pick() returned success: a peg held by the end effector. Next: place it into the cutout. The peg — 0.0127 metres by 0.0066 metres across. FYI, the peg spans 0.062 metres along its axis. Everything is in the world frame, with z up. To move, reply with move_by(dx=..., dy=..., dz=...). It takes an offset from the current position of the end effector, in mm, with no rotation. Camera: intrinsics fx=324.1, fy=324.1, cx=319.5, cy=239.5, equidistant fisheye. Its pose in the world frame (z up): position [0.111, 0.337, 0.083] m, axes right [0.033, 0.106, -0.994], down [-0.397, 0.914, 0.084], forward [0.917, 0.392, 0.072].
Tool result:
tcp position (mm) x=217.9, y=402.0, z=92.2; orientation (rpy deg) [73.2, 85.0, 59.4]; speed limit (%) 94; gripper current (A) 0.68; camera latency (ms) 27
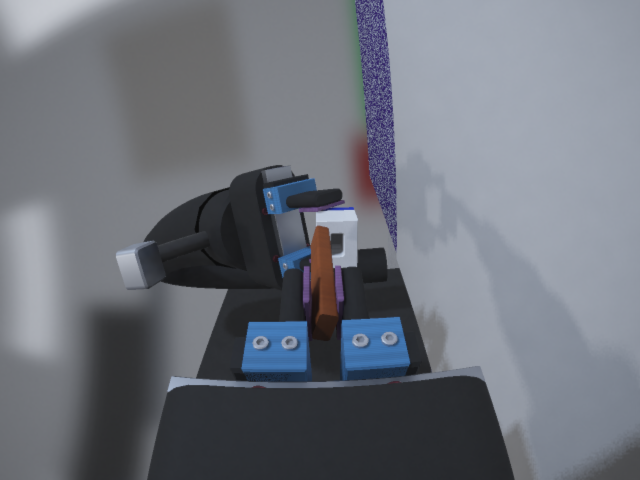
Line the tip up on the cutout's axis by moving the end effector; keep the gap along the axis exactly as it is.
move_by(dx=0.4, dy=10.4, dz=-8.5)
